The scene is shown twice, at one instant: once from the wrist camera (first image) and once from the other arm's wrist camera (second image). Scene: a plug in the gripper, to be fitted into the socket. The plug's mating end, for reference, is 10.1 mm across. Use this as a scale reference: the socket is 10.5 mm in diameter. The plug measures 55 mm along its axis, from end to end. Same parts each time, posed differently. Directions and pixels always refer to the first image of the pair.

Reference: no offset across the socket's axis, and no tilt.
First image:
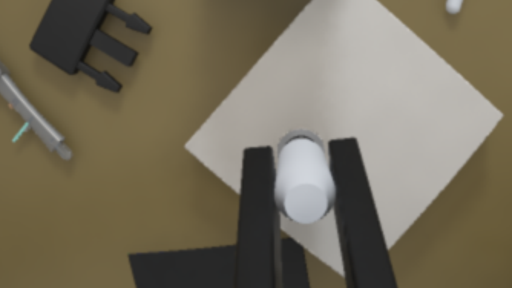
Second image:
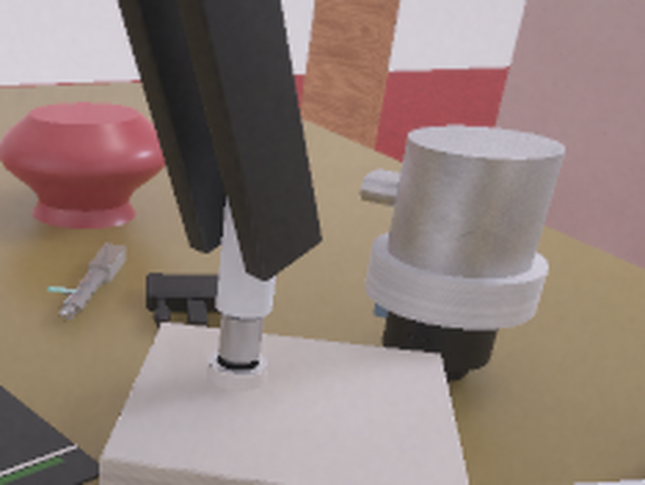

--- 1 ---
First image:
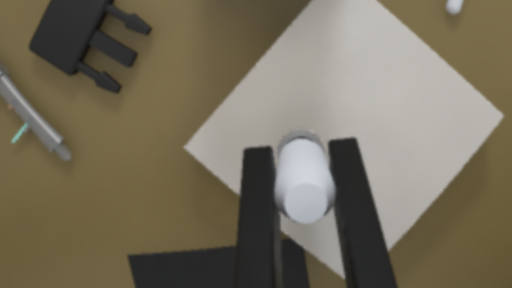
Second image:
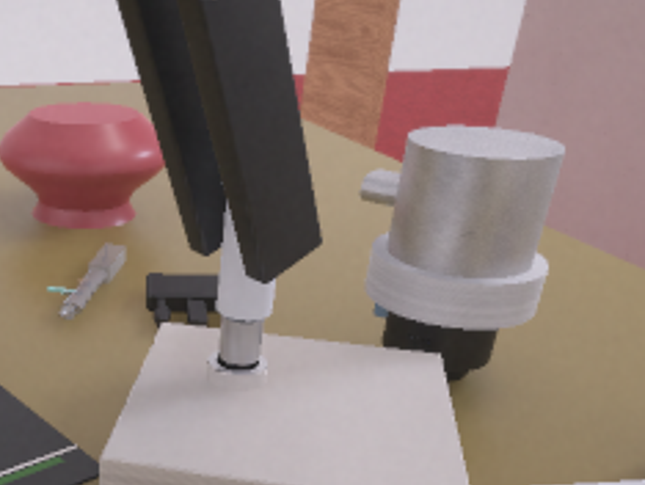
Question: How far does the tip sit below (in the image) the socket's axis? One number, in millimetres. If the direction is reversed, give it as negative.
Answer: 0
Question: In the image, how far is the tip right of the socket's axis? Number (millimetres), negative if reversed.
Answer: 0
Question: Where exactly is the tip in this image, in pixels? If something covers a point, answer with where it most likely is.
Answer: (300, 153)
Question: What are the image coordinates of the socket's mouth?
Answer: (300, 153)

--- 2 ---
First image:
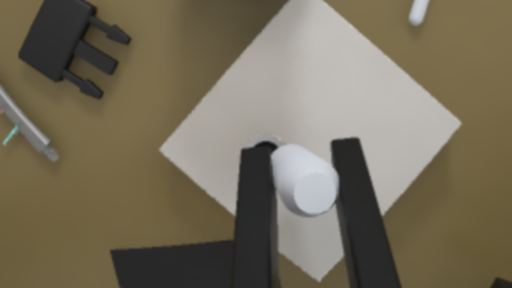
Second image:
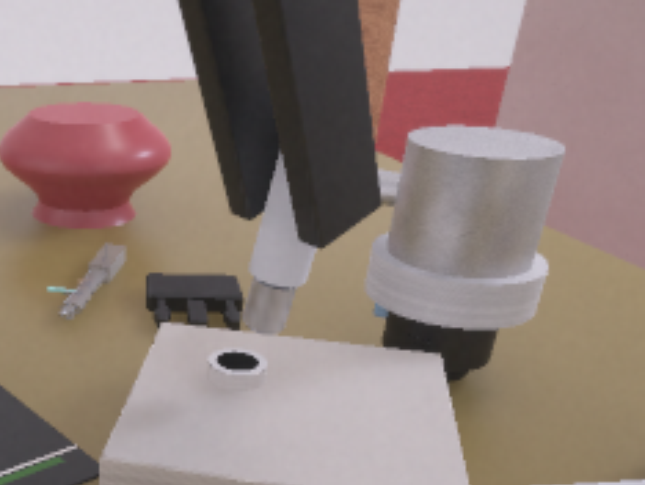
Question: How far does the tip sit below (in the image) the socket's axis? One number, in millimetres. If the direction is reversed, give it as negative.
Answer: -1
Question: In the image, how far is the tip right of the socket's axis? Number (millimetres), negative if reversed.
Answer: 7
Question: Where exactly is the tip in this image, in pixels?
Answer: (285, 161)
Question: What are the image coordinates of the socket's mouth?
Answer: (265, 156)

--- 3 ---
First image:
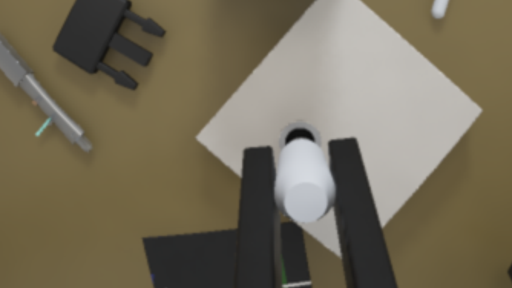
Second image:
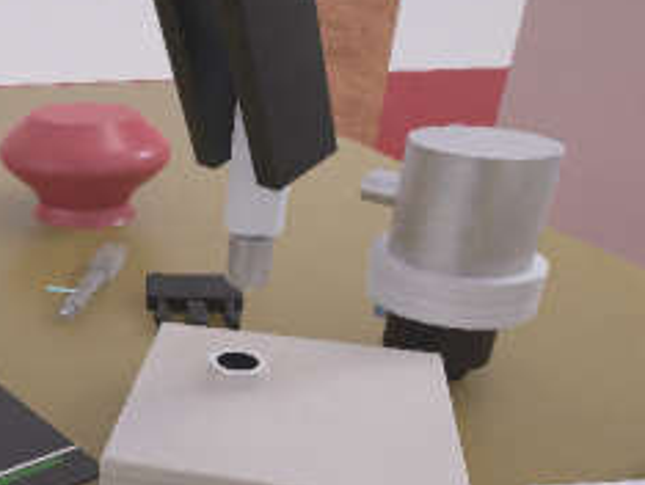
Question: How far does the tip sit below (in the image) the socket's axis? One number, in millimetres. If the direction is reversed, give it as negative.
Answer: 0
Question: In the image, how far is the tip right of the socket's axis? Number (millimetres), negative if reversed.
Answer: 0
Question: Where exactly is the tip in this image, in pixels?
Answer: (301, 153)
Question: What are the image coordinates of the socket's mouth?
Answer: (300, 142)

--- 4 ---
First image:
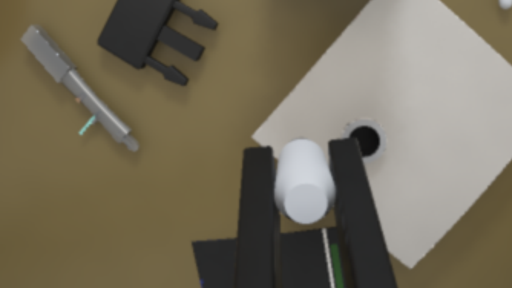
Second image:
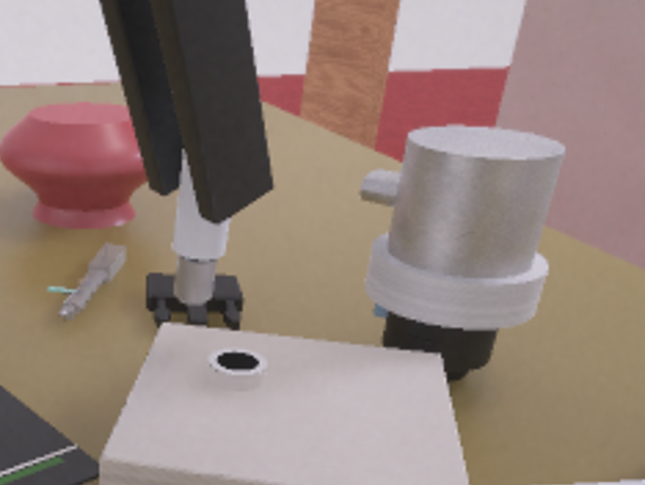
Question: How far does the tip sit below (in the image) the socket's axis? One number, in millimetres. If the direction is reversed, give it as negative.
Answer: 2
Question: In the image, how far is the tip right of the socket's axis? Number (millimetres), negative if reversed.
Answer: -20
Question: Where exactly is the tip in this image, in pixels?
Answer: (300, 152)
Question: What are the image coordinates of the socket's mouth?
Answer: (364, 141)

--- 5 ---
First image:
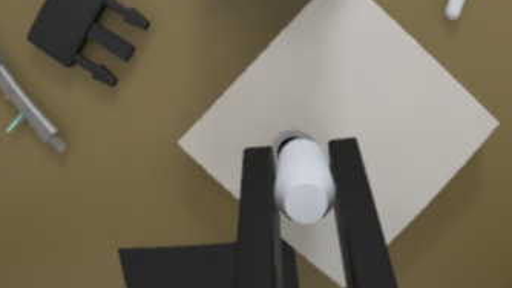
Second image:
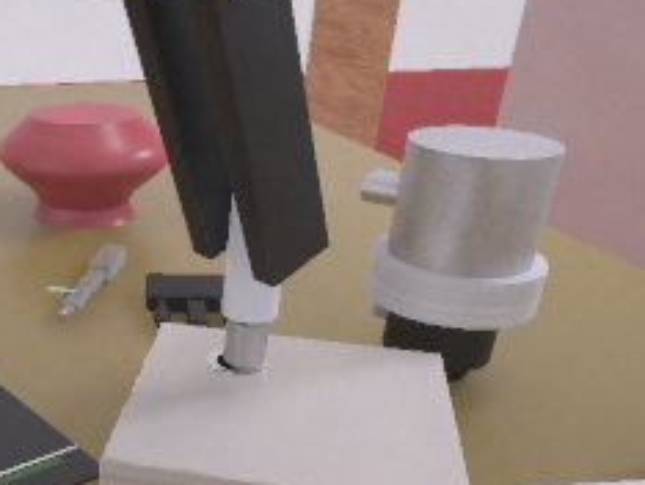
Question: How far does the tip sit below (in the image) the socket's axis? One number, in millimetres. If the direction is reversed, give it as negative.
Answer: 0
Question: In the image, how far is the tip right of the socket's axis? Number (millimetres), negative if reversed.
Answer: 2
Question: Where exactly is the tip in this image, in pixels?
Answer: (300, 152)
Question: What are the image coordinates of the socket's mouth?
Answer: (294, 153)
